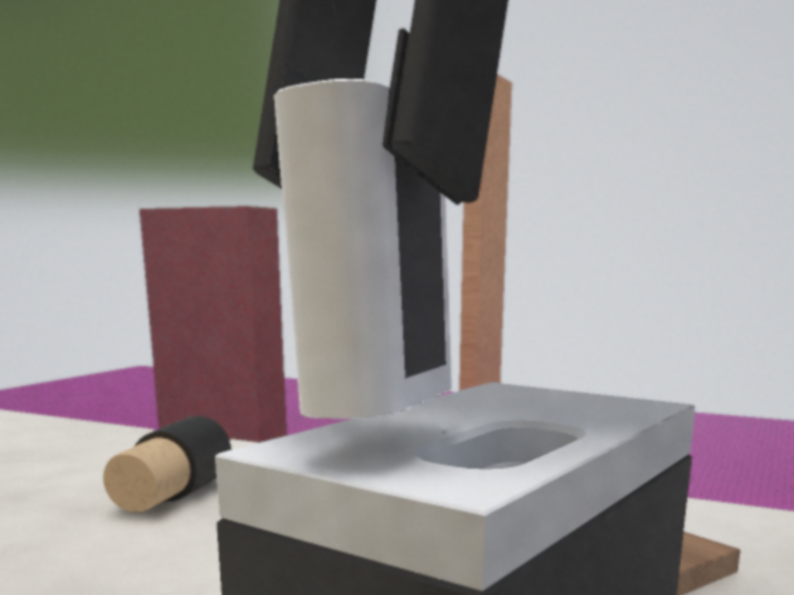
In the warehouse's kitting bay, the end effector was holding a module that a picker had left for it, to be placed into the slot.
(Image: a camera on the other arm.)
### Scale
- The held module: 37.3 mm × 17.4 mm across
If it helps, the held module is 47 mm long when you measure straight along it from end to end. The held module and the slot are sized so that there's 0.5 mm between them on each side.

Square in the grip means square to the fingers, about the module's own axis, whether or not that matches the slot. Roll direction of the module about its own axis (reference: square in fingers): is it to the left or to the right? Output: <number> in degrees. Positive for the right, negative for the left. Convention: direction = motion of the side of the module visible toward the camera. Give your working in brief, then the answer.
Across its leading end, its midline runs from [337, 399] to [428, 400]
Square in the fingers, that would run from [343, 398] to [422, 402]
So it's rolled about 14° to the right
So: 14

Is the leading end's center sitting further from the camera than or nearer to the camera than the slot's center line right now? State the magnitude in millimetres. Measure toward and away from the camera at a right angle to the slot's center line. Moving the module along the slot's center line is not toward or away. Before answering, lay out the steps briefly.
Leading end at [381, 400], slot at [504, 441]
Gap along the axis ≈ 8.8 mm
Pushed straight in, it lands at [382, 448]
Its miss has a component of 8.9 px nearer to the camera
Scale that way ≈ 1.31 px/mm
Offset = 8.9 / 1.31 = 6.8 mm
So: Nearer, 6.8 mm

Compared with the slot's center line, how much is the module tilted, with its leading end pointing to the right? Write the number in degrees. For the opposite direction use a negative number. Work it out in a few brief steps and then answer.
Leading end at [381, 400]
30 mm back along its center line: [371, 220]
If it were straight, that would be at [380, 219]
The difference has a component of 9.5 px to the left
At about 6.04 px/mm, that's 9.5 / 6.04 = 1.6 mm
Its rear end leans asin(1.6 / 30) = 3° that way, so its leading end points to the right
So: 3

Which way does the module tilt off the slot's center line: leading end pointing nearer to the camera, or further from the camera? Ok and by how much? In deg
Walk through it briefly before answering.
If it were straight, the module would be seen about 79° from end-on
It's seen about 82° from end-on
Its rear end leans 82 - 79 = 3° further from the camera, so its leading end points nearer to the camera
So: Nearer, 3 degrees

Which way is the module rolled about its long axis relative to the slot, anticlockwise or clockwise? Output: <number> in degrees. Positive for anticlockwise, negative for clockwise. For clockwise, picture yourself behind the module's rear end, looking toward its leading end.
14

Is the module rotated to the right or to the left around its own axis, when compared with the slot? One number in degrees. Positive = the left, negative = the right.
-14

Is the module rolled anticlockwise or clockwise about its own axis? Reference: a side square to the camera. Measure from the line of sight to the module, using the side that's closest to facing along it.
Clockwise

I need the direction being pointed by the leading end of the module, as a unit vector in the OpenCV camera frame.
[0.05, 0.97, 0.25]

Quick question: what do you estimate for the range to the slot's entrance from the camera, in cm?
14.7 cm

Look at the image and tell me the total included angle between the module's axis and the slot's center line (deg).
4 degrees
